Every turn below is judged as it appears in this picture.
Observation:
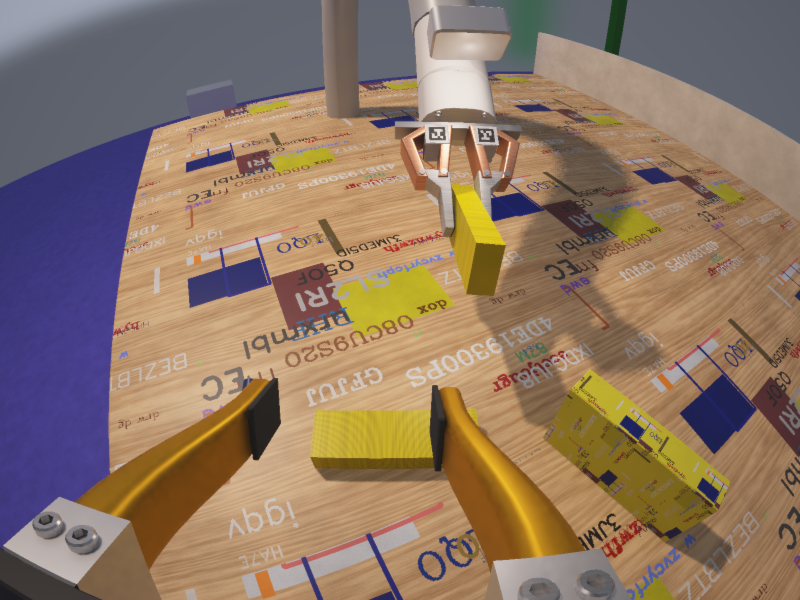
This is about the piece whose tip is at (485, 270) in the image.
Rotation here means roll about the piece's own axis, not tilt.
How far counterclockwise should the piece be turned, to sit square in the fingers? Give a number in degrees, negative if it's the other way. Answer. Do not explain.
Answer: 4.9
